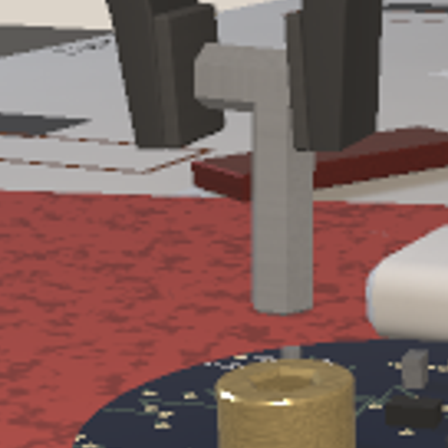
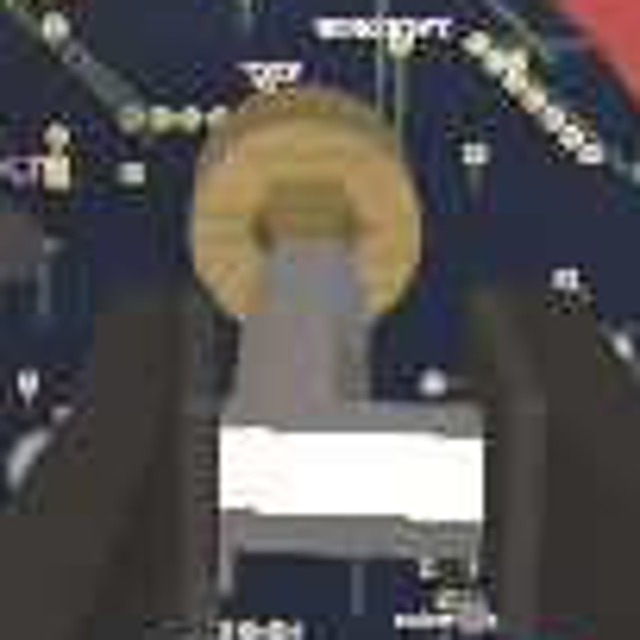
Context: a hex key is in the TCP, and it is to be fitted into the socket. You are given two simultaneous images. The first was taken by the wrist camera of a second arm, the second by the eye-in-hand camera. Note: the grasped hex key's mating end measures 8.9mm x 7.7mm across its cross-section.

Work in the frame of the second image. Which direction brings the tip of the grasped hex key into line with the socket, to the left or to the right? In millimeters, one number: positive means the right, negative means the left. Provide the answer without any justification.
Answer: 0.0
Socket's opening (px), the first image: (285, 379)
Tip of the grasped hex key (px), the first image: (281, 307)
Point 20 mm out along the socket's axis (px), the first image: (278, 239)
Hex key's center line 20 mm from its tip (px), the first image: (282, 165)
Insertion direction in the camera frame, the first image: [0.00, 0.97, 0.25]
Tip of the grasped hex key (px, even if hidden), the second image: (308, 283)
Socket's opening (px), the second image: (305, 235)
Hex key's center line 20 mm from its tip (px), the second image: (300, 395)
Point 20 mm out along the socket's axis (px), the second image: (312, 332)
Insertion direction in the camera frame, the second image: [0.03, -0.23, 0.97]
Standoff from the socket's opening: 10.4 mm
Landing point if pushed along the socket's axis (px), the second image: (305, 235)
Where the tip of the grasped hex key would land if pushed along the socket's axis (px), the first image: (285, 379)
